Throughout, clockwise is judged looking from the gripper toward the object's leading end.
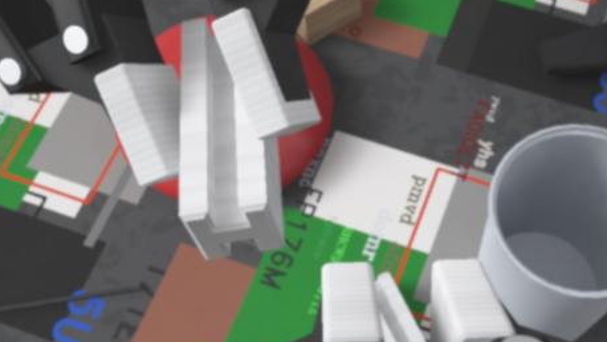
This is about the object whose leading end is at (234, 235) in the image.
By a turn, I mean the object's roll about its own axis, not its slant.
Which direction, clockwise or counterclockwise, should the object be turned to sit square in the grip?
clockwise
